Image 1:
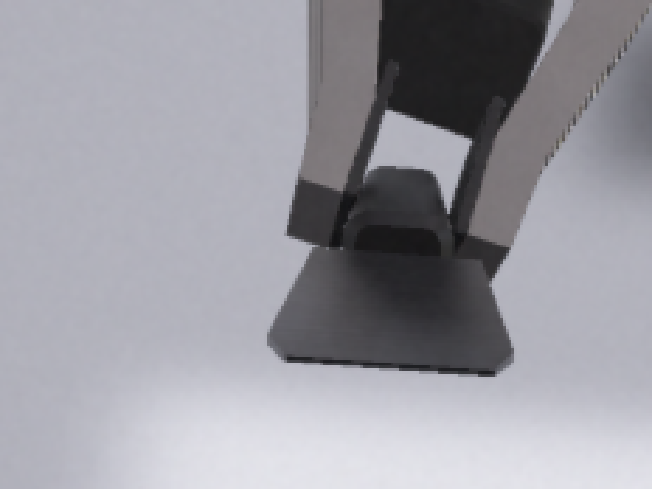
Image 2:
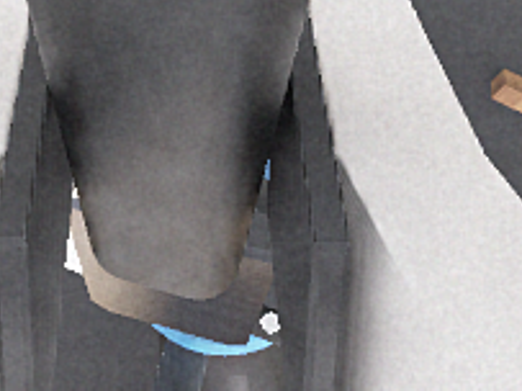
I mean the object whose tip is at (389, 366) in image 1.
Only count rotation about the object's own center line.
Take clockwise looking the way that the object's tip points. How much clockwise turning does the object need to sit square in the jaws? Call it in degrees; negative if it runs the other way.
-14.1

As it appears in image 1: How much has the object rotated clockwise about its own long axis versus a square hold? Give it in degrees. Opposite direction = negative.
-14.1

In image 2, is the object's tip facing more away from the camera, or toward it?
away
